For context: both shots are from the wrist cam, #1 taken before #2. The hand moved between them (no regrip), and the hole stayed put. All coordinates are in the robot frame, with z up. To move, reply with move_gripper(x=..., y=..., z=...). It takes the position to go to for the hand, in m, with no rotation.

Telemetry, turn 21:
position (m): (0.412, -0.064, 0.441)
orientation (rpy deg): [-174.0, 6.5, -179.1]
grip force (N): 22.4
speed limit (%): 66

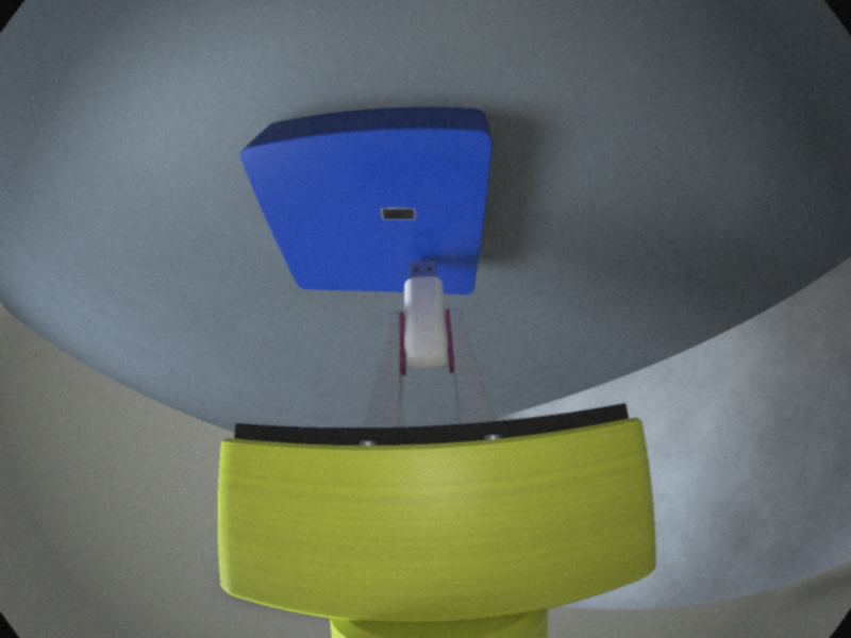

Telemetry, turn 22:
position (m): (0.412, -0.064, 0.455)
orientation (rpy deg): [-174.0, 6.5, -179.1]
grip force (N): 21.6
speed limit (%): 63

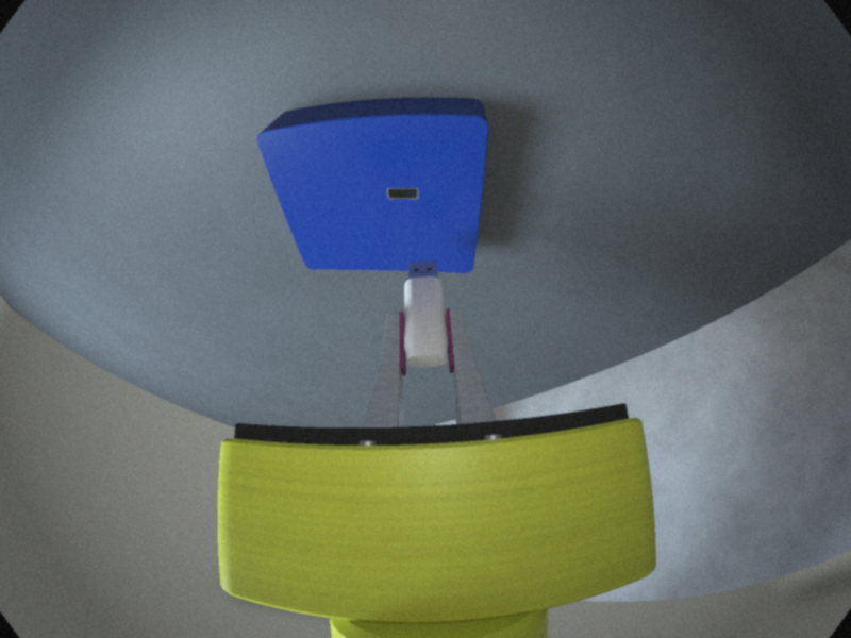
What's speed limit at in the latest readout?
63%
